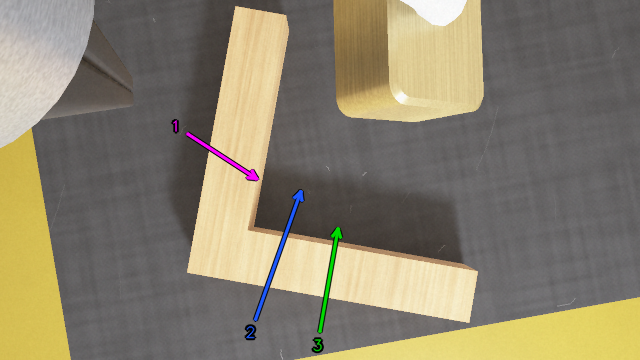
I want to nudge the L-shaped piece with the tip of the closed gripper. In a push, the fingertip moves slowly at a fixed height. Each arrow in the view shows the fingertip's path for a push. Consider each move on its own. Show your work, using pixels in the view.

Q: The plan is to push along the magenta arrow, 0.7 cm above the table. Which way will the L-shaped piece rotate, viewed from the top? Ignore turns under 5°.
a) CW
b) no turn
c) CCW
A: Center of mass: [294, 204]
Path: [187, 133] to [256, 178]
The line of the push goes through the center of mass.
That leaves almost no lever to turn it.
Answer: b

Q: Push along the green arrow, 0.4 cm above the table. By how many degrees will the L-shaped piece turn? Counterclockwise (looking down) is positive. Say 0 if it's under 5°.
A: Center of mass: [294, 204]
Path: [319, 331] to [338, 228]
Looking along the push, its line passes 2.8 cm right of the center of mass.
Pushing on the right turns it counterclockwise.
Answer: 17
